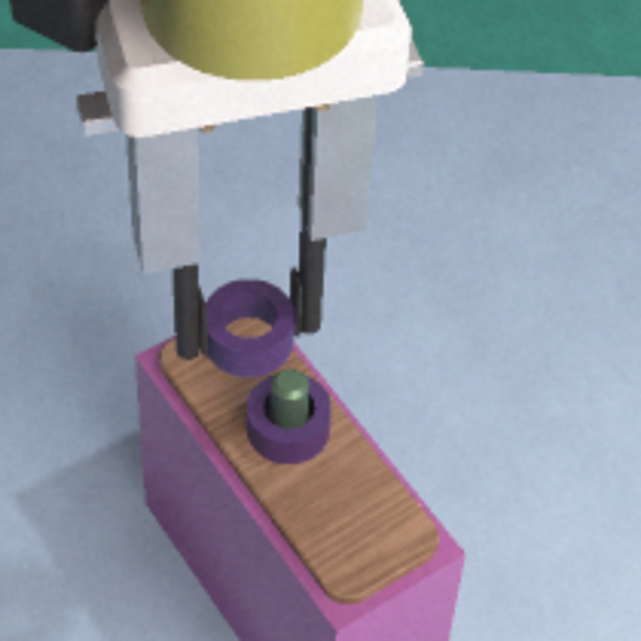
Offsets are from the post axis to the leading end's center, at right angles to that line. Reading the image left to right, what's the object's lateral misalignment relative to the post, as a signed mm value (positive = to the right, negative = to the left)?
-15.1 mm

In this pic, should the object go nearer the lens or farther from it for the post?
Farther
